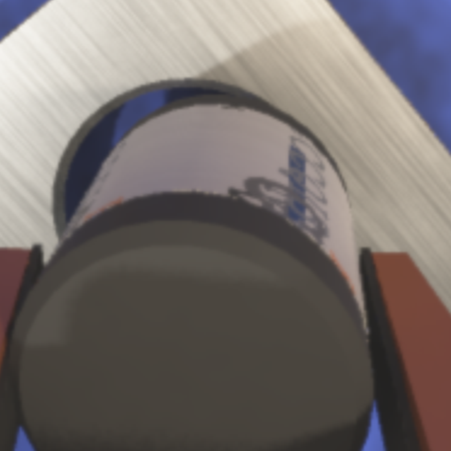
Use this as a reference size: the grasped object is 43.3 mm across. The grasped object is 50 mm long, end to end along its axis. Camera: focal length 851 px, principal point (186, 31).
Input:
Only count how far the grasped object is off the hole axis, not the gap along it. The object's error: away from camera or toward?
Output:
Toward the camera.
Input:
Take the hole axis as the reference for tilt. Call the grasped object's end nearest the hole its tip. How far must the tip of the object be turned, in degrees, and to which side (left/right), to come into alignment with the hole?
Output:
6 degrees, left
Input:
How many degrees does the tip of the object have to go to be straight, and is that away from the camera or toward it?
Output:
2°, toward the camera
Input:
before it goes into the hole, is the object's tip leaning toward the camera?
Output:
no
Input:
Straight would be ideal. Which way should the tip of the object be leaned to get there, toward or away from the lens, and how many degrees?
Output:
Toward the lens, 2°
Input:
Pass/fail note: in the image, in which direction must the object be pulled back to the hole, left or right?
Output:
Left
